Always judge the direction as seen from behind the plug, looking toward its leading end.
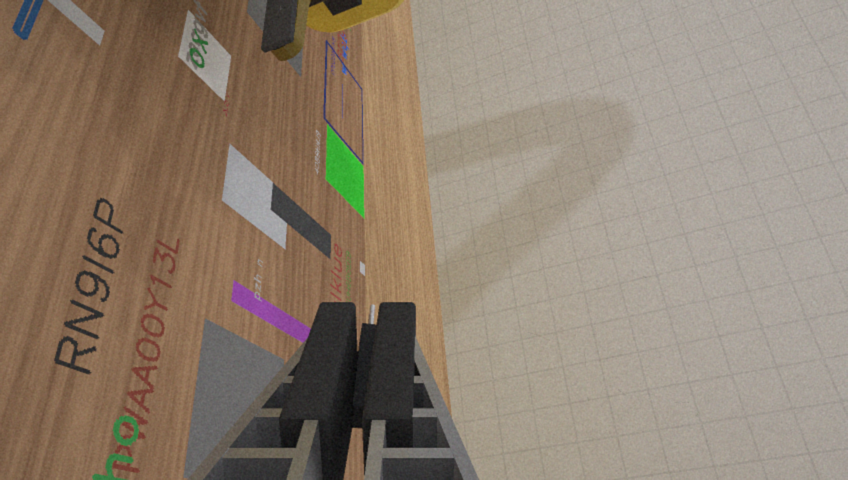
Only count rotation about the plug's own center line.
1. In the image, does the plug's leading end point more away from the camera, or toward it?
away

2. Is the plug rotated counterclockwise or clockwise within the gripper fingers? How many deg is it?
9 degrees clockwise

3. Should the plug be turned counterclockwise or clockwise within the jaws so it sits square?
counterclockwise
